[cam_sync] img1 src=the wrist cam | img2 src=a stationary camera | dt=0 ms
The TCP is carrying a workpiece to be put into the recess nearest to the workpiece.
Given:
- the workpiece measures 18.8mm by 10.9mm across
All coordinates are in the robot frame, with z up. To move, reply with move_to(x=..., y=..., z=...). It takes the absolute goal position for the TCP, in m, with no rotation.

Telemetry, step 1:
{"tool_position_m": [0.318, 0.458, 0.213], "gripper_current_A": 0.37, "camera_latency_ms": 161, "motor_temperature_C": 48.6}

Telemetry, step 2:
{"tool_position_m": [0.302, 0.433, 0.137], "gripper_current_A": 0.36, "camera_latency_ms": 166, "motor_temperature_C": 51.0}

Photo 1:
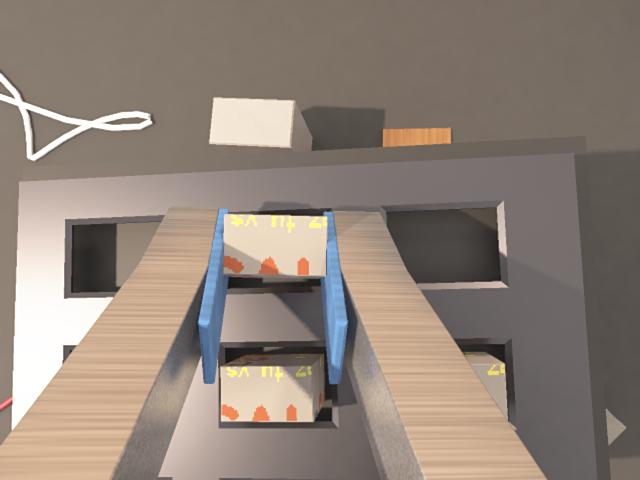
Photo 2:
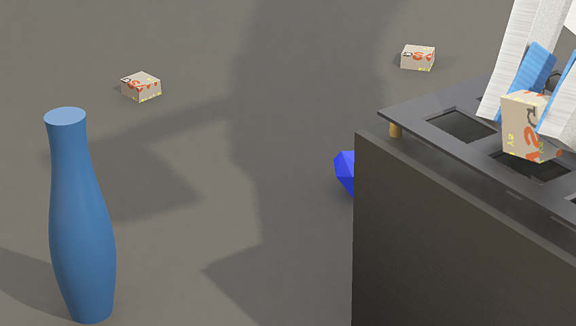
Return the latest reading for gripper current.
0.36 A
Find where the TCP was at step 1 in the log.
[0.318, 0.458, 0.213]
